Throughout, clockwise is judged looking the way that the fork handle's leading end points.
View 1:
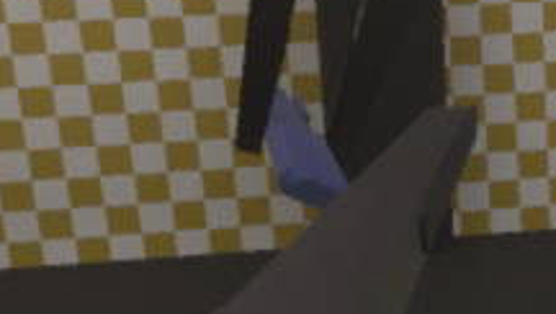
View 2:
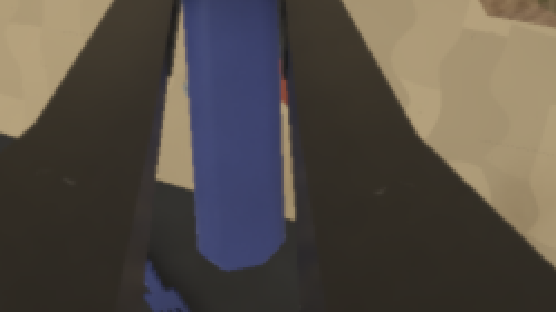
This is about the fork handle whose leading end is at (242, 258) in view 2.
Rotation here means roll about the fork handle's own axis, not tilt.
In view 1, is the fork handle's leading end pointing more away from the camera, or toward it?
Toward
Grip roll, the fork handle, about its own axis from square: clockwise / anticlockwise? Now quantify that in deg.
14.1° anticlockwise
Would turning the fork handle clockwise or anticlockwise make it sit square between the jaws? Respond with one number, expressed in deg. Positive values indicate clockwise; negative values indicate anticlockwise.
14.1
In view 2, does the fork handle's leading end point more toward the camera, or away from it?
Away
